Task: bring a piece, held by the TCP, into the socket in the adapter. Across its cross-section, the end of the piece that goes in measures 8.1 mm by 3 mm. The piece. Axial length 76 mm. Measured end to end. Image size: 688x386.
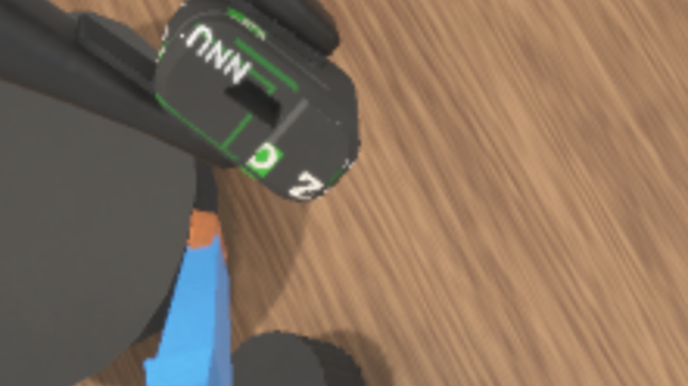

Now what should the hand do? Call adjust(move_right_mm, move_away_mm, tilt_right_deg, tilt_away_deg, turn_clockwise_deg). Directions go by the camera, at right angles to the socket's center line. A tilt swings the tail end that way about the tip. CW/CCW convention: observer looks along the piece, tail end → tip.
adjust(4.6, -13.1, 0, 0, -39)
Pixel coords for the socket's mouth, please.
(257, 102)
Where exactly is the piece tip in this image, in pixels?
(210, 236)
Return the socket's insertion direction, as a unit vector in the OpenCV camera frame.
[0.07, -0.59, 0.80]
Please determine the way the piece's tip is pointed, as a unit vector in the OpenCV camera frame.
[0.07, -0.59, 0.80]
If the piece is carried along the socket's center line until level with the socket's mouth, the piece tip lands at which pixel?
(215, 192)
